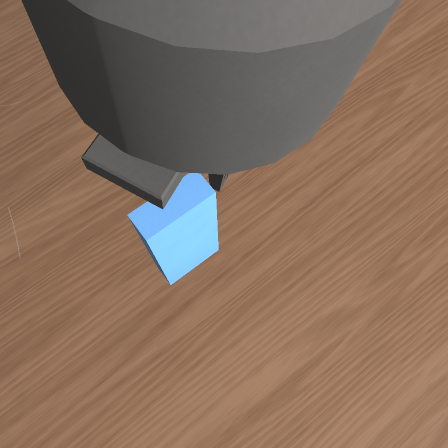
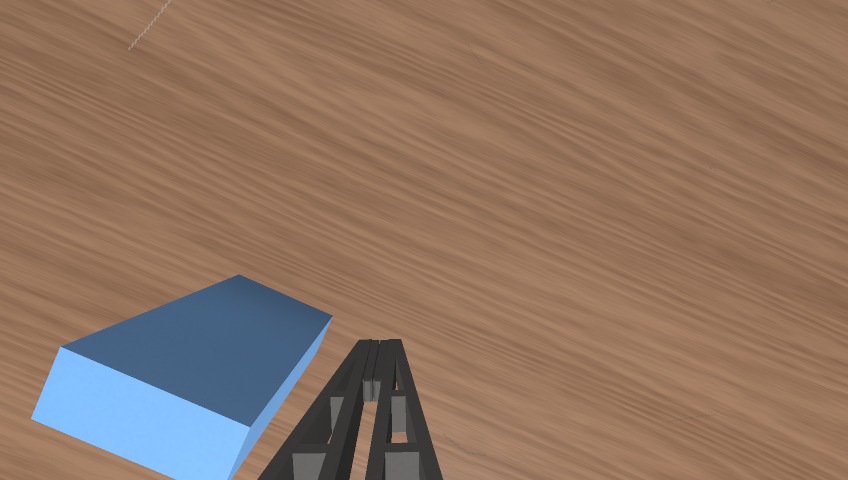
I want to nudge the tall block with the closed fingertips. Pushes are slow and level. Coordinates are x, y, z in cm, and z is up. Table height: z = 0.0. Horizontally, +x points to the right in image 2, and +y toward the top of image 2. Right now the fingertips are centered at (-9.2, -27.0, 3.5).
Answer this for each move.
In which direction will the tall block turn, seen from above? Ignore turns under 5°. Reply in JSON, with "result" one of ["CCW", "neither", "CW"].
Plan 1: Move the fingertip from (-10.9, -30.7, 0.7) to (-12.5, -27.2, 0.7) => {"result": "CCW"}
